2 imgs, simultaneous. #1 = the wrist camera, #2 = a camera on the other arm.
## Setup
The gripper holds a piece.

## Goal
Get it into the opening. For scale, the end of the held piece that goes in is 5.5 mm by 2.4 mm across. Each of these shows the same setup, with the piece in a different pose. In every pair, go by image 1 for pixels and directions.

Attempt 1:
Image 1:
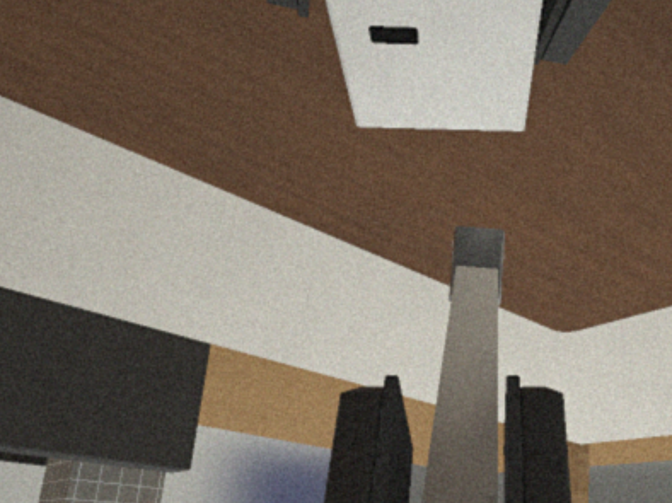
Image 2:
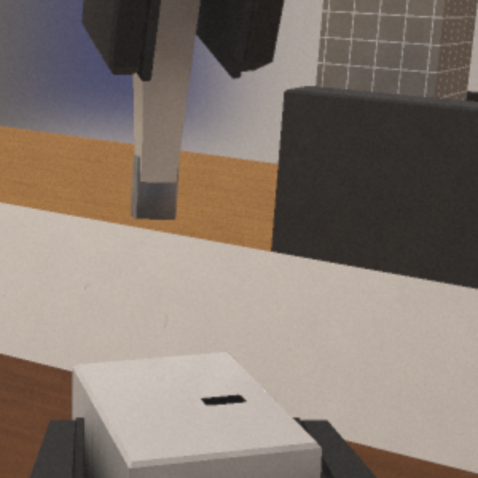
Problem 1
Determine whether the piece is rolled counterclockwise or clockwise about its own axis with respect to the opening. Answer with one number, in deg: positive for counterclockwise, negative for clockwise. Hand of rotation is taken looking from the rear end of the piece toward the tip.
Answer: -1
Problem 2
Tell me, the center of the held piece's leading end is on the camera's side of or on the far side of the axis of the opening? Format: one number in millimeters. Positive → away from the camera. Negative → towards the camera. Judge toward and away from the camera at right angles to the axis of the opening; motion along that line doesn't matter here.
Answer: -1.1
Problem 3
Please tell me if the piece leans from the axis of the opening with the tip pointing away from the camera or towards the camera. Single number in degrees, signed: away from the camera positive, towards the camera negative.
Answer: -3
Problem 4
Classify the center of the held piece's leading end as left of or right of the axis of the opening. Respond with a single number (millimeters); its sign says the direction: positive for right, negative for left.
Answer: 10.2

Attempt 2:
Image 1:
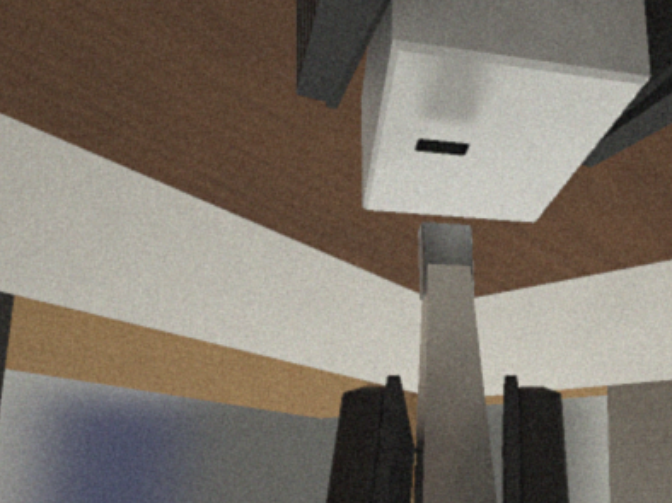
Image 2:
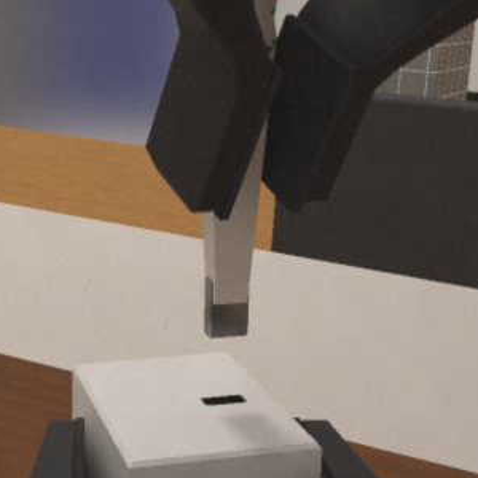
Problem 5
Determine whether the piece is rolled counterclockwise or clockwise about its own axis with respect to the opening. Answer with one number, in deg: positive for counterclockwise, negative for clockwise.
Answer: 0
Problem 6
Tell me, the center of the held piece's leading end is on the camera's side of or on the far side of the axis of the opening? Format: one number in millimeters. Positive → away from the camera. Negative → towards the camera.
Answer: 0.0
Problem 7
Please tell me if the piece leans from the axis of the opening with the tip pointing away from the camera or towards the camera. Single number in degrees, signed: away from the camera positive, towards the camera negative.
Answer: 0
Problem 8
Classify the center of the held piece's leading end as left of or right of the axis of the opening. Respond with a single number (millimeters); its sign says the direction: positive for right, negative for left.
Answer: 0.0

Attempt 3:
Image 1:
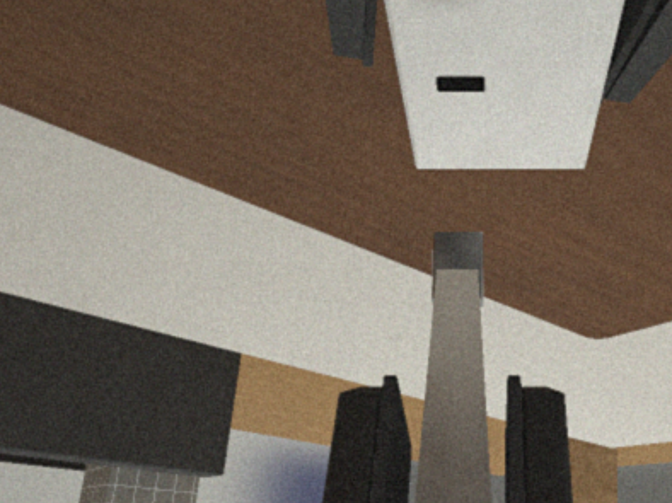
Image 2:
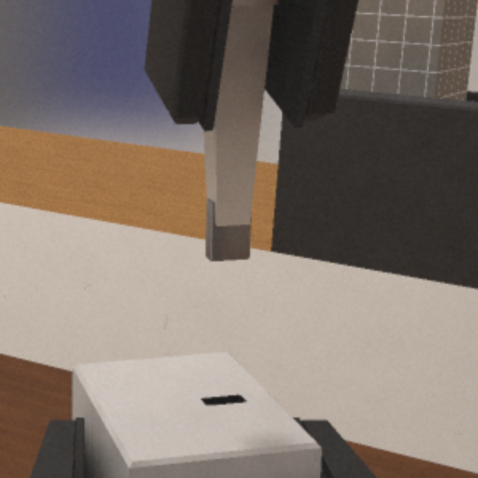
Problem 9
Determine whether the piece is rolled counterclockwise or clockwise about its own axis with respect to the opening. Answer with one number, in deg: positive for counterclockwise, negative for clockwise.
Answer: 0
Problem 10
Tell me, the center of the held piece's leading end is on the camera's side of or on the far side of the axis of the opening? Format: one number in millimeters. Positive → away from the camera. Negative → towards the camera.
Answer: 0.0
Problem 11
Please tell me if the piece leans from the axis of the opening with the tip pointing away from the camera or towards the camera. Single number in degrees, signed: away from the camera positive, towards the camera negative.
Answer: 0
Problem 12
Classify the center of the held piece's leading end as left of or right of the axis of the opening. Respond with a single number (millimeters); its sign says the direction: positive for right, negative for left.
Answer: 0.0

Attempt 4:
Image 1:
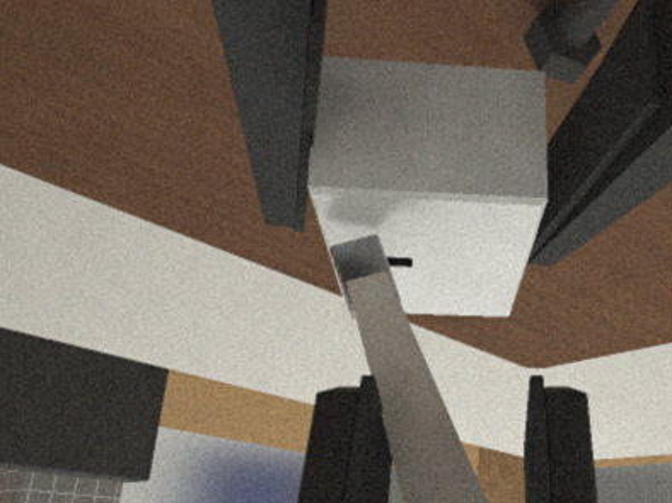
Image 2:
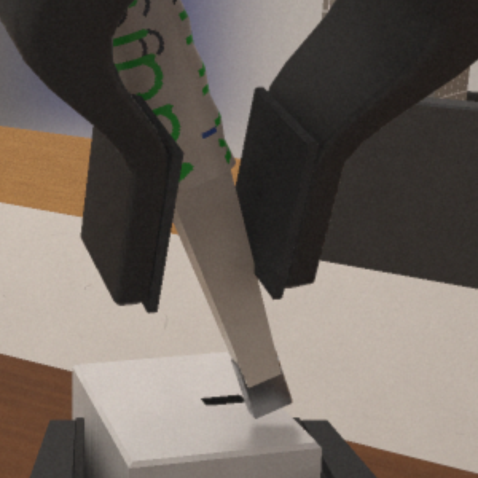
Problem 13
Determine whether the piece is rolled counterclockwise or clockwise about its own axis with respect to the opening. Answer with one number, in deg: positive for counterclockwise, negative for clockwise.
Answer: -1
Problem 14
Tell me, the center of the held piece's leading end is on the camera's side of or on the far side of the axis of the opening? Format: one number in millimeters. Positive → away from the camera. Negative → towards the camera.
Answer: -8.2
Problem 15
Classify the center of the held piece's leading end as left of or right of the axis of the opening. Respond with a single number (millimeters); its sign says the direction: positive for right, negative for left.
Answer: -4.0

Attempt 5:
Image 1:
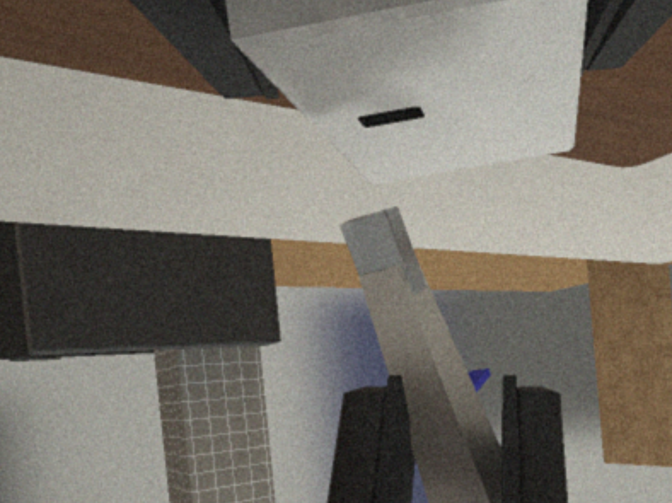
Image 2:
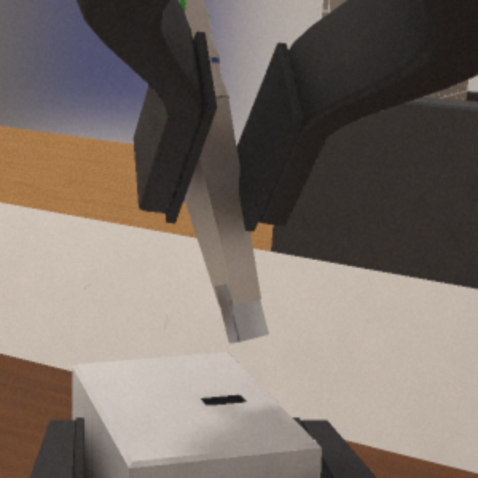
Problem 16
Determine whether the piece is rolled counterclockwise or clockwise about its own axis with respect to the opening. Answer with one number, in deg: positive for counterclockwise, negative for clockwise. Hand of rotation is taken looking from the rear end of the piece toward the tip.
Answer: 22
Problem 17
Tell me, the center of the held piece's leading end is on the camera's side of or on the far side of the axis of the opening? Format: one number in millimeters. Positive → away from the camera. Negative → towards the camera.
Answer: 1.0
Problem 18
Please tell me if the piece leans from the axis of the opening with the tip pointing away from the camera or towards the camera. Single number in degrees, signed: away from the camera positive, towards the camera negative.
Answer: -20
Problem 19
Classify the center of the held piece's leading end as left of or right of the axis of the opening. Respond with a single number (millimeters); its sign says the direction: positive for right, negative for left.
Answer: -3.3

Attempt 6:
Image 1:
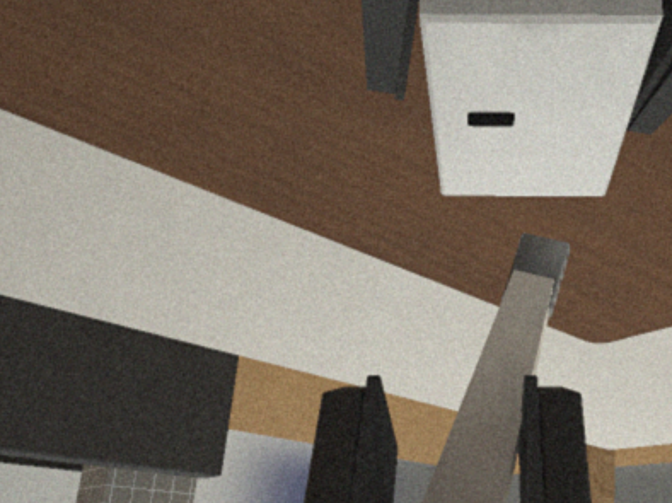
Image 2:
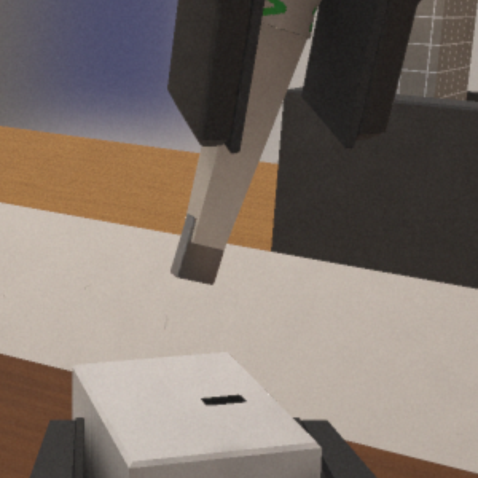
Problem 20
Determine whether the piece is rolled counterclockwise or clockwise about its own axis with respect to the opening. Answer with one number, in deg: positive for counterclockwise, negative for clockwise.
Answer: 5
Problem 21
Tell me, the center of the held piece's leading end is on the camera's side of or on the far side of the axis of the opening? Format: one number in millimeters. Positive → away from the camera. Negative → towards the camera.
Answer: -3.3
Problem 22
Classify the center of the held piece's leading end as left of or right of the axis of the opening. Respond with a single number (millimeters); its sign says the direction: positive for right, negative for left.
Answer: 6.2
